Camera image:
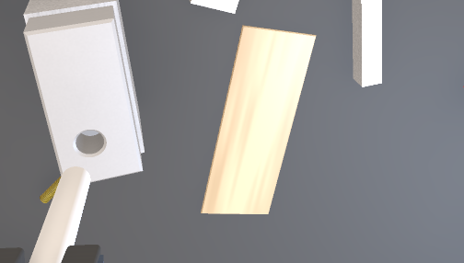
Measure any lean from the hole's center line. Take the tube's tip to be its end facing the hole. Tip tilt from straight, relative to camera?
7° away from the camera.
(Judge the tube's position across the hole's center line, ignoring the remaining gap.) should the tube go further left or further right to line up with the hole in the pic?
further right
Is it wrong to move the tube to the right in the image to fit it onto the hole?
No
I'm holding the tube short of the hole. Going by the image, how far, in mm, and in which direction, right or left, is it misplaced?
3.3 mm, left
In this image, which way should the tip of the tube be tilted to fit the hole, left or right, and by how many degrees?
Left, 6 degrees
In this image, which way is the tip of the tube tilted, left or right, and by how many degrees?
Right, 6 degrees
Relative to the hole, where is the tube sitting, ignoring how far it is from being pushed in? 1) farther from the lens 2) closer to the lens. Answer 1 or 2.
2
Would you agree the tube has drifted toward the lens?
Yes
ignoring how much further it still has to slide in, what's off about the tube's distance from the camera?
it's too close
